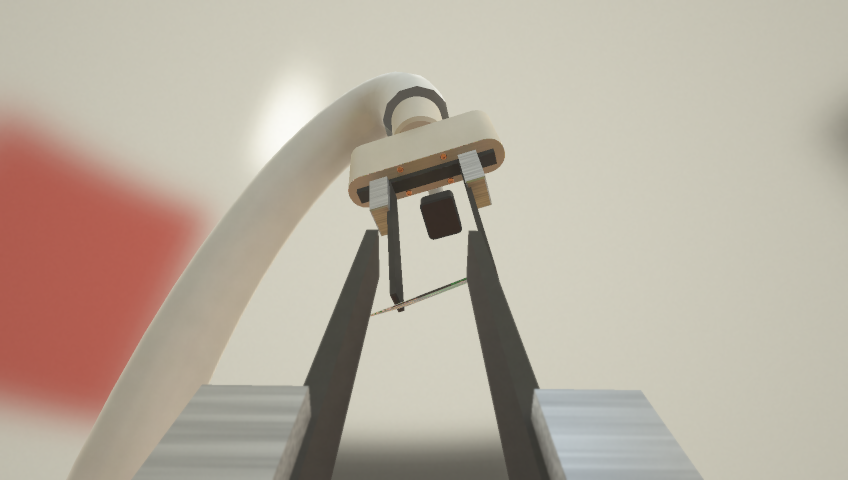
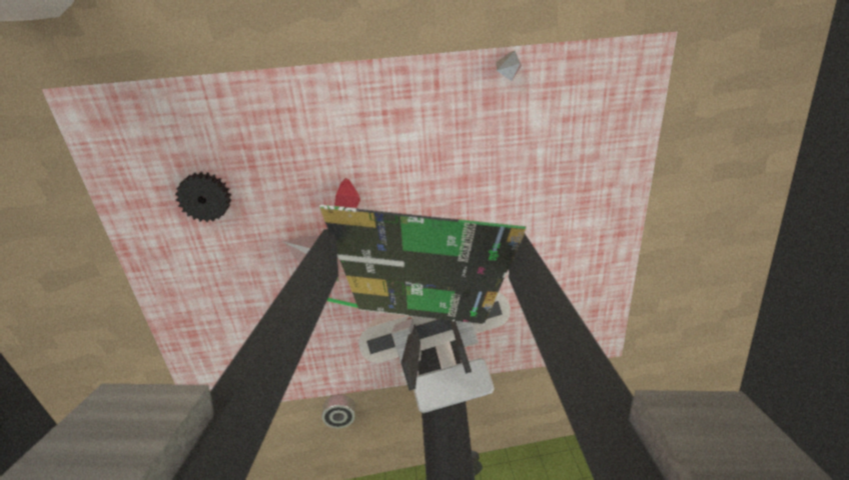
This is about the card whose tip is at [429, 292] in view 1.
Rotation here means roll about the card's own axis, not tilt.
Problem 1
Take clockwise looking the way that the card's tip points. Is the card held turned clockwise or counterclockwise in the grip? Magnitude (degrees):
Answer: 6° clockwise
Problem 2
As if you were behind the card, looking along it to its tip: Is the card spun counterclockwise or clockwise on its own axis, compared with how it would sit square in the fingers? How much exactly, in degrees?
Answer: 6° clockwise
